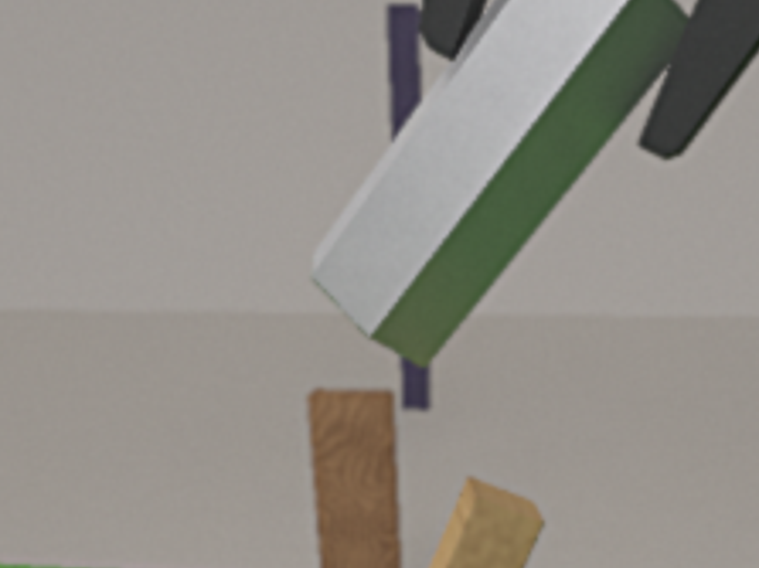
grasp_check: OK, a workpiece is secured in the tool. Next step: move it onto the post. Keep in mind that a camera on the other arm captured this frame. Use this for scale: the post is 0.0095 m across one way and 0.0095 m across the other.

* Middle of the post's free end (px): (505, 499)
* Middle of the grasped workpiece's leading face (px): (368, 311)
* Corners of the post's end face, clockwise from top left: (467, 475), (534, 501), (545, 523), (475, 496)
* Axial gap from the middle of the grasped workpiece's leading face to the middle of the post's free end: 13.8 mm
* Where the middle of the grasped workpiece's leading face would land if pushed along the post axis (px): (328, 422)
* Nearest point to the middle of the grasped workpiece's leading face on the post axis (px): (552, 393)
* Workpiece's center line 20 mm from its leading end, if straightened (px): (433, 135)
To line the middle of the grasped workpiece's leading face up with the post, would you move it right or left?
Right
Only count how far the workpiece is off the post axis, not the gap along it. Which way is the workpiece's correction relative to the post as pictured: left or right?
Right
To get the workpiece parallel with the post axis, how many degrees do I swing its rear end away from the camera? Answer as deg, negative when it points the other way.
5.9
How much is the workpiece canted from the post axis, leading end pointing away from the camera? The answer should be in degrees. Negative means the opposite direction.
5.9
